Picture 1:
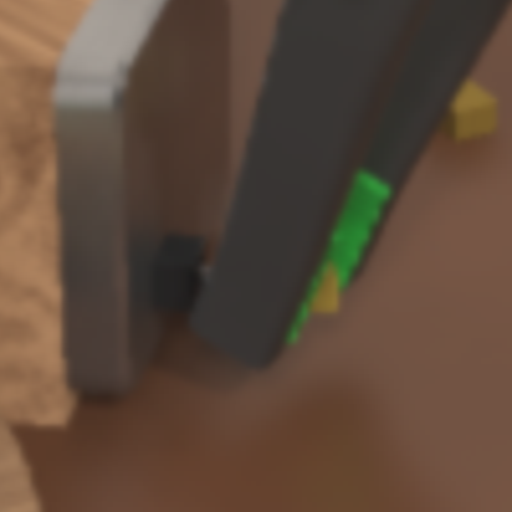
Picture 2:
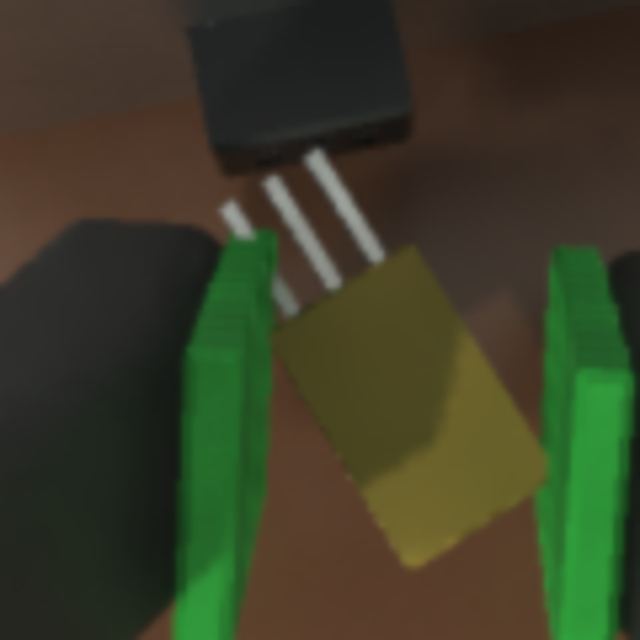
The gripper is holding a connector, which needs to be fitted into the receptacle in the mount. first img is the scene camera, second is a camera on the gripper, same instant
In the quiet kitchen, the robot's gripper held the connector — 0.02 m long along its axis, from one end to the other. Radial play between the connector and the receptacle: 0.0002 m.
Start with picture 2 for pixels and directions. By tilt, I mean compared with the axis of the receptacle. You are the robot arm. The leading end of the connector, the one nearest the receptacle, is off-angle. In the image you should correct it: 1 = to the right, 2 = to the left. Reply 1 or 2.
1

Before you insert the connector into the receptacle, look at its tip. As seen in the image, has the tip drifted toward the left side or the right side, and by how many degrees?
The left side, 20 degrees

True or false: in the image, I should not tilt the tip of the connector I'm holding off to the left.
True

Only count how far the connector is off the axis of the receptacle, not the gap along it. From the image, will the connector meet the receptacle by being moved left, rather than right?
No

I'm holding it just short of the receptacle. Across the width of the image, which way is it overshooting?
To the left.

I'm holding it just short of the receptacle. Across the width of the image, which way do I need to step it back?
To the right.
